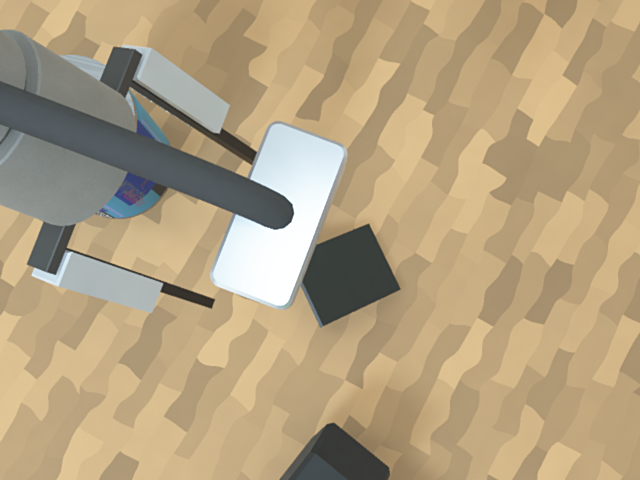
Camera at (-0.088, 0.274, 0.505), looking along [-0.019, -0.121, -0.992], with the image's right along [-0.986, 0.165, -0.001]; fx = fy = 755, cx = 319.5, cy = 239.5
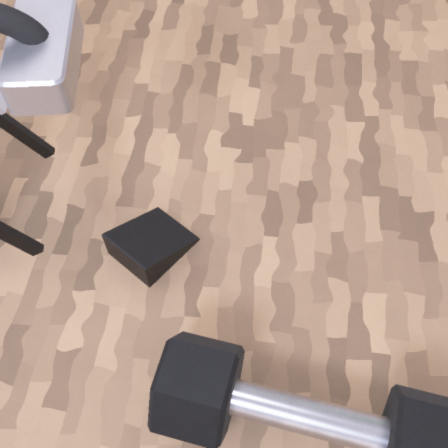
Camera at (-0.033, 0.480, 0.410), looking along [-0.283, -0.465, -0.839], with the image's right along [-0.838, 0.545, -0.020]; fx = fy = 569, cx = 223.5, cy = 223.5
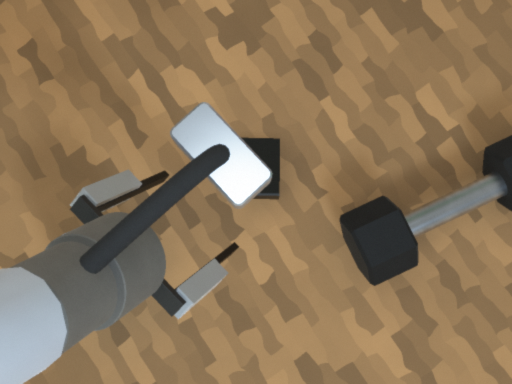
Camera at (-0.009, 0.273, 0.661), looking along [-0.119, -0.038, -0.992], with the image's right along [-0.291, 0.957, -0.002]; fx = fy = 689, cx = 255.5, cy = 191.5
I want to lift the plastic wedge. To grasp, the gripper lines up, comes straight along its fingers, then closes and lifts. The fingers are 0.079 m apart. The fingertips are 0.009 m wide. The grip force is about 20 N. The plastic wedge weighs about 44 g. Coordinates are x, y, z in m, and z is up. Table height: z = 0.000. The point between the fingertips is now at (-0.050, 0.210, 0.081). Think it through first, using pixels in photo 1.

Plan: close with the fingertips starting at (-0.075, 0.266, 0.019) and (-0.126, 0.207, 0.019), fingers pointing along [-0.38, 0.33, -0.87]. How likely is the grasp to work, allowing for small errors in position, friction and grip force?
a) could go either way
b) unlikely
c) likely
Open fingertips: (297, 324) and (361, 220)
Their height above the table: 0.019 m
Way in: clear.
The fingers overlap it by 0.014 m from their tips.
They meet a corner or a slope.
That's too steep for friction to hold.
Answer: b
